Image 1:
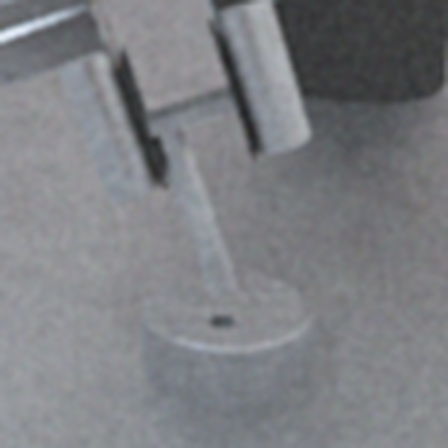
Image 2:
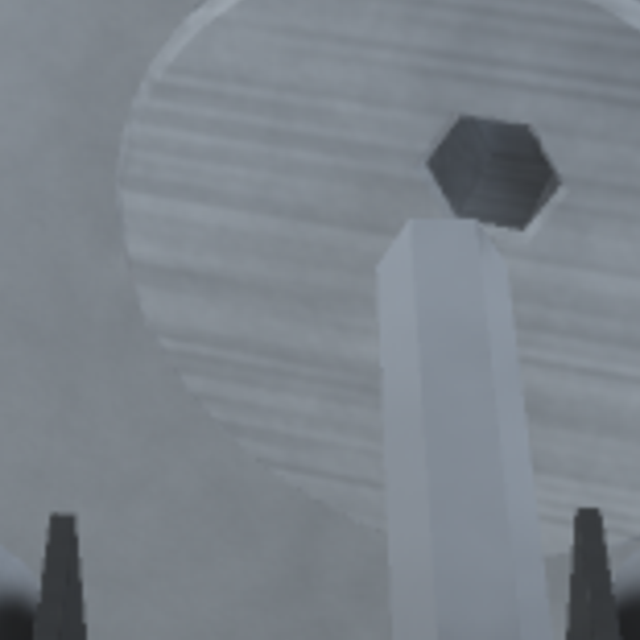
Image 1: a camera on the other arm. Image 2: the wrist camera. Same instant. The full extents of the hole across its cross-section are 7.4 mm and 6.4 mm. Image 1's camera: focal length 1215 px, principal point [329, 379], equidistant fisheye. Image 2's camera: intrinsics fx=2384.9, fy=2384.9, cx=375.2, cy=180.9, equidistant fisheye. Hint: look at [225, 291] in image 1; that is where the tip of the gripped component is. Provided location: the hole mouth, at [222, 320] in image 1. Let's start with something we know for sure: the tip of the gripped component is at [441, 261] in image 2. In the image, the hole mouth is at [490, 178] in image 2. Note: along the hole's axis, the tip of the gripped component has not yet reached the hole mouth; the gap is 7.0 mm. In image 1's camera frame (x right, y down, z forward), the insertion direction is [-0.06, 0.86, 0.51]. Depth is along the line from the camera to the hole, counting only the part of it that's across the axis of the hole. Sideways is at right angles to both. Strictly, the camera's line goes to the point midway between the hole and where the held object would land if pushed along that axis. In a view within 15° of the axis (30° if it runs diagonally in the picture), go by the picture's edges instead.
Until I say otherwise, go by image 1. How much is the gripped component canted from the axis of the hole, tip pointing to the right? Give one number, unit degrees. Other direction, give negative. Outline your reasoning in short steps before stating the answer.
Tip at [225, 291]
30 mm back along its center line: [183, 176]
If it were straight, that would be at [227, 168]
The difference has a component of 43.9 px to the left
At about 4.62 px/mm, that's 43.9 / 4.62 = 9.5 mm
Its tail end leans asin(9.5 / 30) = 18° that way, so its tip points to the right
Final answer: 18

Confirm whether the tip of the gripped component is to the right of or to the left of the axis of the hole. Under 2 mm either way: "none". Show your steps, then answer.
Tip at [225, 291], hole at [222, 320]
Gap along the axis ≈ 7.0 mm
Pushed straight in, it lands at [224, 318]
Its miss has a component of 2.6 px to the right
Scale that way ≈ 4.36 px/mm
Offset = 2.6 / 4.36 = 0.6 mm
Final answer: none

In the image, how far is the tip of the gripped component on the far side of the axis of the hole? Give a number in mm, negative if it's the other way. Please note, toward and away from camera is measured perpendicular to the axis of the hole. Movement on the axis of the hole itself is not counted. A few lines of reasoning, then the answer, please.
Image 1: tip at [225, 291], hole at [222, 320]
Image 2: tip at [441, 261], hole at [490, 178]
Let g be the gap along the axis, d the offset away from image 1's camera, and s the offset to the right in image 1
s ≈ 0.6 mm
In image 1 it looks 6.7 mm out along the axis: 0.88 g + 0.47 d = 6.7
In image 2 it looks 4.9 mm out along the axis: 0.56 g + 0.8 d + 0.22 s = 4.9
Solving: g = 7.1 mm, d = 1.0 mm
Final answer: 1.0

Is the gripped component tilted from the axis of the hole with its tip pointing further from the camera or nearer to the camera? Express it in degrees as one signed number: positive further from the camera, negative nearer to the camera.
3
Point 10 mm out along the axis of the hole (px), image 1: [222, 281]
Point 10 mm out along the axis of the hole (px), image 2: [438, 280]
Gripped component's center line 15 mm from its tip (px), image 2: [456, 441]
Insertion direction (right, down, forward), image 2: [0.30, -0.50, 0.81]
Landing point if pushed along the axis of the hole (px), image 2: [477, 192]

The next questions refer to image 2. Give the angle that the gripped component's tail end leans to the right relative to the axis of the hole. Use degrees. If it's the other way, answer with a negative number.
17
